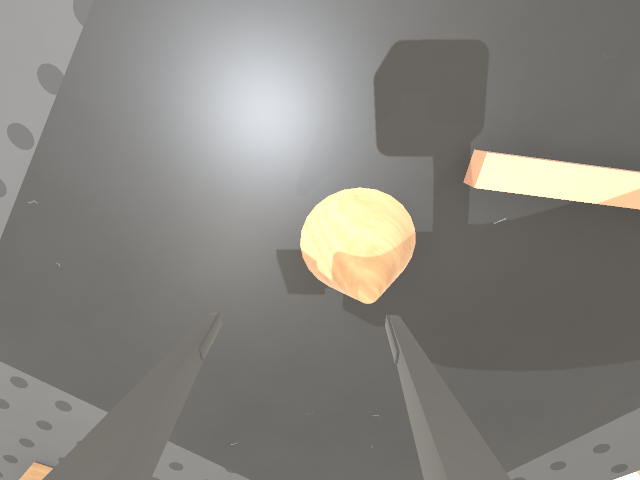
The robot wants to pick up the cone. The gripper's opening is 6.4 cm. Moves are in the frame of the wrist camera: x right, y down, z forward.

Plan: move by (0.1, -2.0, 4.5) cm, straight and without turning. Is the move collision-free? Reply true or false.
false
